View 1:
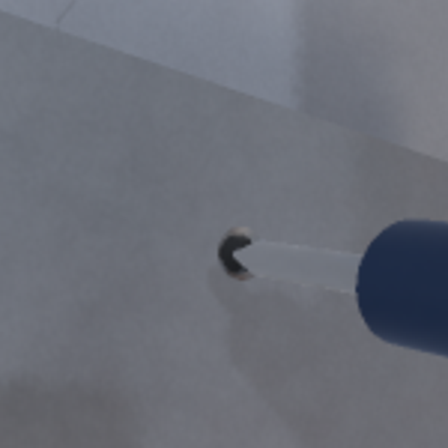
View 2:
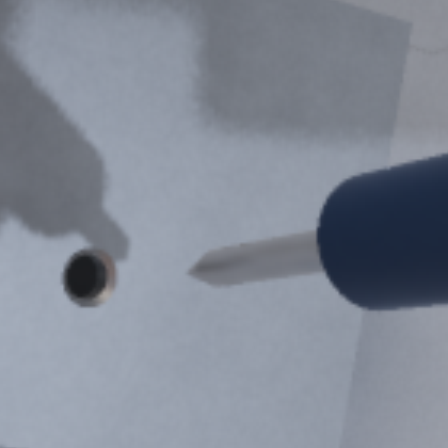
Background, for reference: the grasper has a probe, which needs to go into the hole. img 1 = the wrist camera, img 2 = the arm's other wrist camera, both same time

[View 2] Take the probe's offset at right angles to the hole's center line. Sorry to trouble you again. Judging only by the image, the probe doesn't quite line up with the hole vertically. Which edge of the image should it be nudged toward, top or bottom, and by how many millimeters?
Bottom, 2.0 mm
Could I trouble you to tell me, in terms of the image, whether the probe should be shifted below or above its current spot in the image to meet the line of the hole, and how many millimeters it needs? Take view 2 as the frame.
Below, 2.0 mm
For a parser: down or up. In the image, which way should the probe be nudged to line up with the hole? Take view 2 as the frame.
down
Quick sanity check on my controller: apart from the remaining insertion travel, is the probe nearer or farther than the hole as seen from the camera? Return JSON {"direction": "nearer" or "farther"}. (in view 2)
{"direction": "farther"}
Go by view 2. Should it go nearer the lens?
Yes
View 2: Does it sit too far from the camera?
Yes.
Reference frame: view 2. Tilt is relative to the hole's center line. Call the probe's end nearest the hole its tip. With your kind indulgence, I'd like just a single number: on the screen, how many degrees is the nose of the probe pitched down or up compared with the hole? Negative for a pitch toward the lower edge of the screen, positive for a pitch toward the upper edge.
-9°
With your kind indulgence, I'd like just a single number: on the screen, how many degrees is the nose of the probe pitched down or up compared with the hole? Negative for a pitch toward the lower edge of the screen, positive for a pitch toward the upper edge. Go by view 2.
-9°
